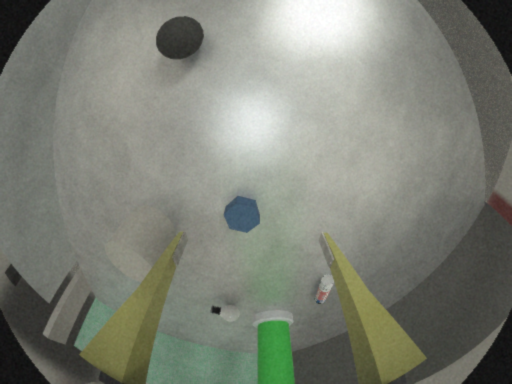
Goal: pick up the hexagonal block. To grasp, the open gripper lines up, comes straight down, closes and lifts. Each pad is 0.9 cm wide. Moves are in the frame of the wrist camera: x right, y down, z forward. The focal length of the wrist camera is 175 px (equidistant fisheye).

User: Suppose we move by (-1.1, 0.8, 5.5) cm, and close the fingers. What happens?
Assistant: A finger catches its edge, and pushes it aside.

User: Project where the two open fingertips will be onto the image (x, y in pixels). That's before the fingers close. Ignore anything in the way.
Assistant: (197, 230) and (291, 231)

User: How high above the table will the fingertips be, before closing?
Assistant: 1.0 cm

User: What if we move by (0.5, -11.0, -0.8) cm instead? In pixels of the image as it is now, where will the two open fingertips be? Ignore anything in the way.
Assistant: (195, 92) and (323, 94)

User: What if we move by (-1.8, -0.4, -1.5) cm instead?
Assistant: (156, 232) and (301, 236)

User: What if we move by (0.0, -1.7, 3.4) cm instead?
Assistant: (200, 209) and (307, 210)

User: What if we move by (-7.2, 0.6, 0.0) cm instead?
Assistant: (119, 234) and (223, 245)
